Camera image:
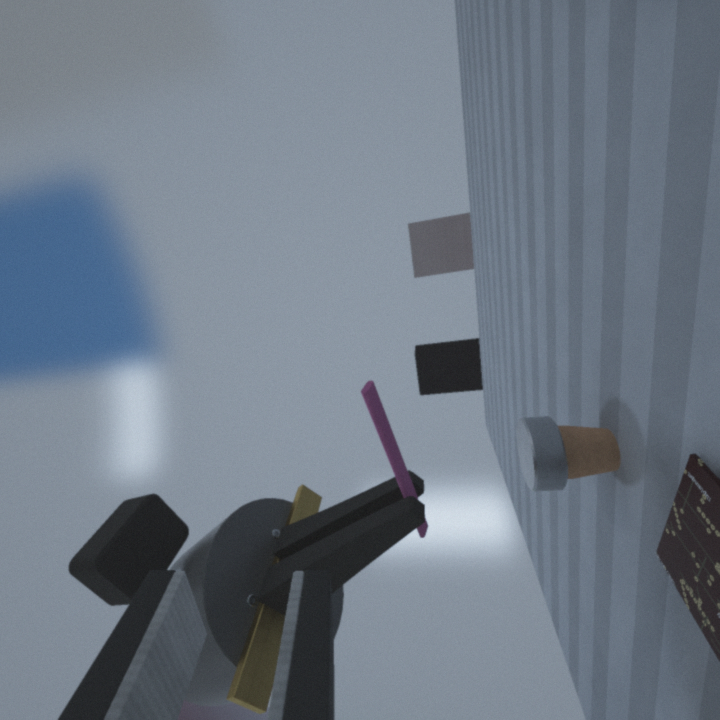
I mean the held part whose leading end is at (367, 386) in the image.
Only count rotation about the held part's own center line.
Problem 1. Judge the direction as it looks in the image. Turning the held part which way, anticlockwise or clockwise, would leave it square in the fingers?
anticlockwise
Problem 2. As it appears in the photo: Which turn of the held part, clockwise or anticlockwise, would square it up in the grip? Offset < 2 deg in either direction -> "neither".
anticlockwise
